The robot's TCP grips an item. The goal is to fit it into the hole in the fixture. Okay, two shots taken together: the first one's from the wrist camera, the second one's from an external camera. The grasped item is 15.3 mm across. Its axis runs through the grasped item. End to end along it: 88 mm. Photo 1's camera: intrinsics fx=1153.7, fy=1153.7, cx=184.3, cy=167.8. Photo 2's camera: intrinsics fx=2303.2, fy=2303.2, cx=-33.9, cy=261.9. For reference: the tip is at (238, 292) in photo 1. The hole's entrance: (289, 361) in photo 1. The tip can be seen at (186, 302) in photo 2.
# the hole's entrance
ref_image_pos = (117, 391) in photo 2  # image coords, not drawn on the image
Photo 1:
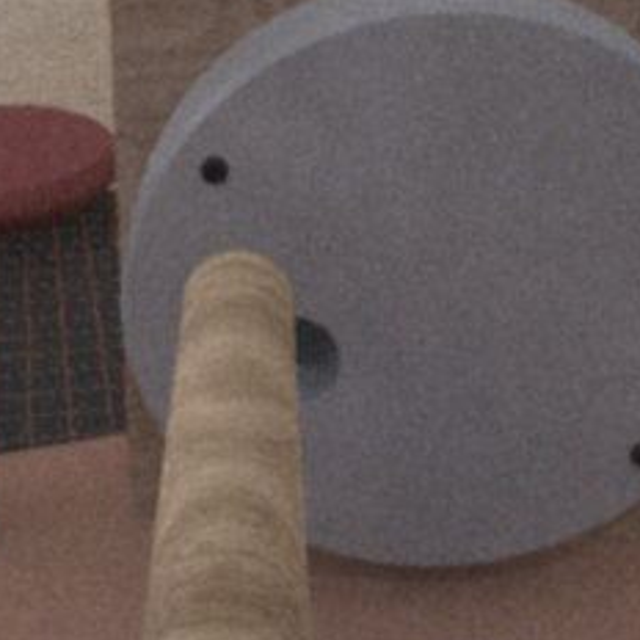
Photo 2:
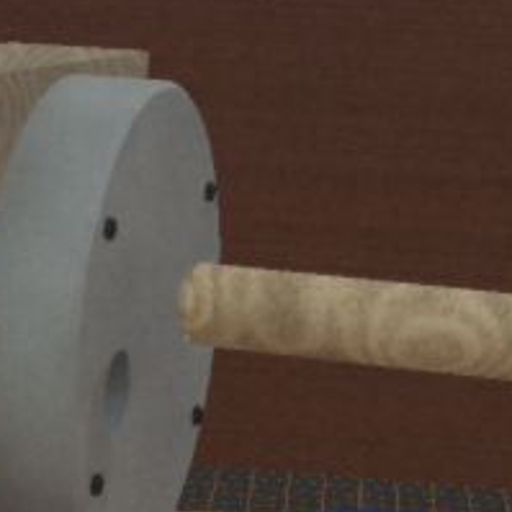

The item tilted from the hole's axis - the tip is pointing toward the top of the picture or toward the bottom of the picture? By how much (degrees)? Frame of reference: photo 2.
0°

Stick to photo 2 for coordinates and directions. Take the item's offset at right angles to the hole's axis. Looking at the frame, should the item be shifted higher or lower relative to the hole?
Lower

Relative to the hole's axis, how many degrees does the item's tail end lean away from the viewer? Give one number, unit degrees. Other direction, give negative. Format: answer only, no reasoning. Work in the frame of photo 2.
1

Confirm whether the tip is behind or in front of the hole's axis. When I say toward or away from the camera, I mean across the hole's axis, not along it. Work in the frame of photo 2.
In front

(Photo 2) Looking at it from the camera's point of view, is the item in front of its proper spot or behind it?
front
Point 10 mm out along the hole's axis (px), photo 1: (290, 395)
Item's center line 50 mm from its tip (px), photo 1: (230, 521)
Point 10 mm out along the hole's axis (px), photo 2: (166, 397)
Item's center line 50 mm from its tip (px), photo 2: (454, 331)
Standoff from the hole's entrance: 15 mm
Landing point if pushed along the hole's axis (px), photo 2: (110, 294)
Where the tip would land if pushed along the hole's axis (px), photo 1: (241, 247)

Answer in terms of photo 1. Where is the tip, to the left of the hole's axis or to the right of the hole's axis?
Left

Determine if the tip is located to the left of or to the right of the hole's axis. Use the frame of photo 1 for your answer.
Left
